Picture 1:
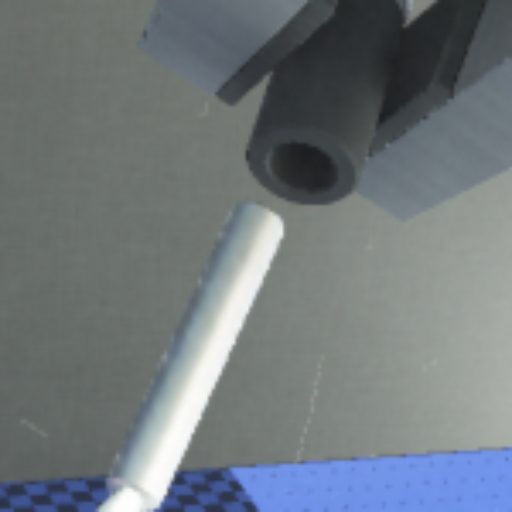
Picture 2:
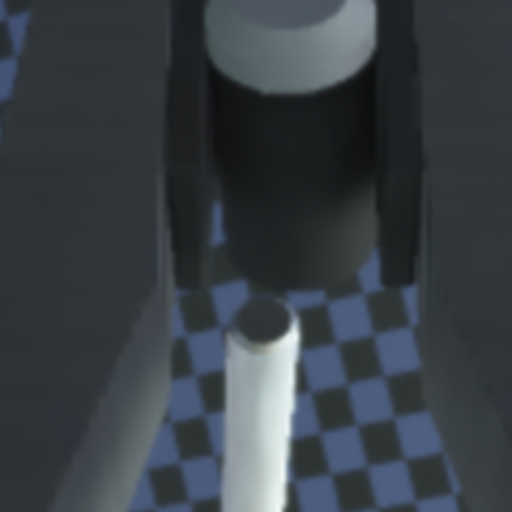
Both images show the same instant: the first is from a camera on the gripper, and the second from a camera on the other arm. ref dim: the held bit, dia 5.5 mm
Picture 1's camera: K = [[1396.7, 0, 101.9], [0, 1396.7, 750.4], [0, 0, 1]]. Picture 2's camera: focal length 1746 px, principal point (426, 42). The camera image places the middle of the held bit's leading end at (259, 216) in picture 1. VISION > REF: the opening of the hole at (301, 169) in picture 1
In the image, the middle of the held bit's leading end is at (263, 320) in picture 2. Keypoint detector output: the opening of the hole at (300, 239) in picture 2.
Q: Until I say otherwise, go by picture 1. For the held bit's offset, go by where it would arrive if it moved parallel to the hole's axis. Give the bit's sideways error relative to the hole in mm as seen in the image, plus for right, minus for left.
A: -3 mm
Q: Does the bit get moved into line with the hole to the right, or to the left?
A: right
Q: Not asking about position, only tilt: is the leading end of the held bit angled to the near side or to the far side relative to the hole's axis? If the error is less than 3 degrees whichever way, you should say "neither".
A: Near side
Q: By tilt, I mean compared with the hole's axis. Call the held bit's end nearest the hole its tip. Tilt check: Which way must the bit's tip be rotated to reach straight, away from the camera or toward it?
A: The tip must be rotated 4° away from the camera.
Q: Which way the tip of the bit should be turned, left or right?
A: It should be turned to the left.
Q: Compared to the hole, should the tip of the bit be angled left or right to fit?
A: Left.
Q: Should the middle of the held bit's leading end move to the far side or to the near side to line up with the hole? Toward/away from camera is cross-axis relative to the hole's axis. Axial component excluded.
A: Far side
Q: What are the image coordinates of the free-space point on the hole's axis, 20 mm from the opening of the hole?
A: (248, 342)
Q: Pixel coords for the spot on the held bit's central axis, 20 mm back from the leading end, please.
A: (177, 395)
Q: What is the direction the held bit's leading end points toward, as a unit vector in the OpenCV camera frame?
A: [0.40, -0.90, 0.16]
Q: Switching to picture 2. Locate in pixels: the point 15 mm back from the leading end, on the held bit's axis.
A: (257, 422)
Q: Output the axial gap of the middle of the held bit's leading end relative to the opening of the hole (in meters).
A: 0.008 m
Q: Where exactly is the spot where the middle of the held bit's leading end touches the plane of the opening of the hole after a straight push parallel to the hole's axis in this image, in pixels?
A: (259, 250)
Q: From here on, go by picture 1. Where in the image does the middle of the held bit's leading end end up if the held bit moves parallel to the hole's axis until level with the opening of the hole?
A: (281, 147)
